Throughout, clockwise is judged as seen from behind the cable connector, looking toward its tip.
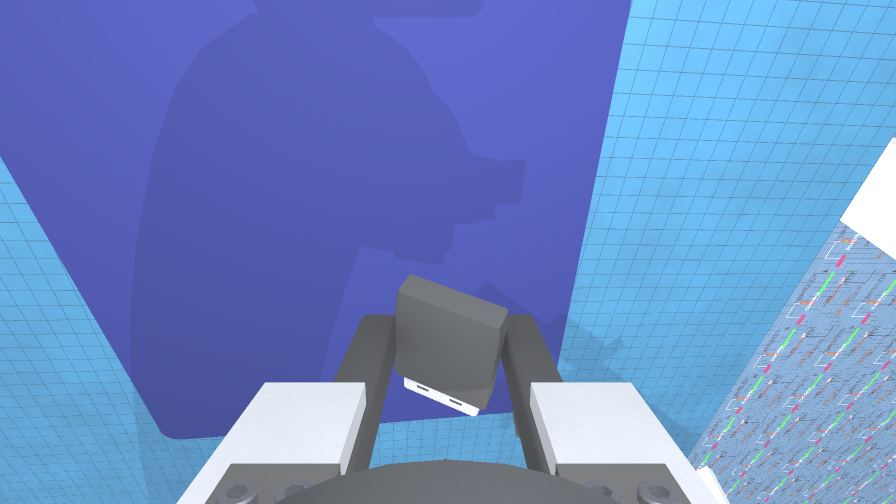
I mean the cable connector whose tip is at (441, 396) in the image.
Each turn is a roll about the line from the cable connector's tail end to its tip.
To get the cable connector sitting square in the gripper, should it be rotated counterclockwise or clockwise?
Counterclockwise
